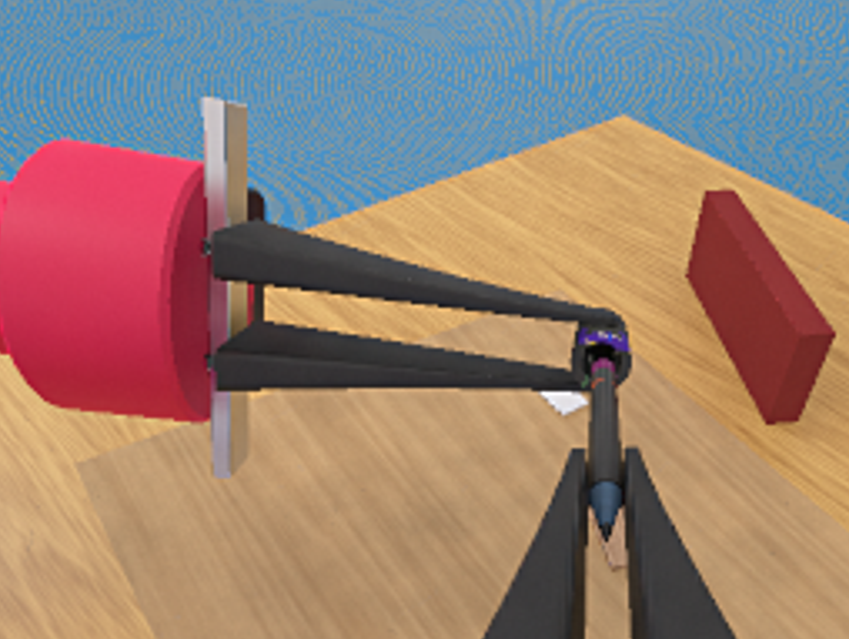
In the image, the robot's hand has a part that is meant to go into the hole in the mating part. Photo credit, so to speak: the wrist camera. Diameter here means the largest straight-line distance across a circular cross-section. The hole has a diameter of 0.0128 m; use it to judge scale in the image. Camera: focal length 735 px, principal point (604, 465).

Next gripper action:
It's lined up and straight, so slide it straight in.
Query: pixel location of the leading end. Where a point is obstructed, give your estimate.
(603, 370)
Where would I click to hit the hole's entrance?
(601, 362)
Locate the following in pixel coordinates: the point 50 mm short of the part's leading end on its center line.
(604, 423)
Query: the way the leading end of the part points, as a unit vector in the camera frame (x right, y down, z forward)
[-0.01, -0.37, 0.93]
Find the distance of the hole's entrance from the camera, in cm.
23.8 cm
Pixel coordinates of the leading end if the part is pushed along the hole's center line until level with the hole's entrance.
(603, 358)
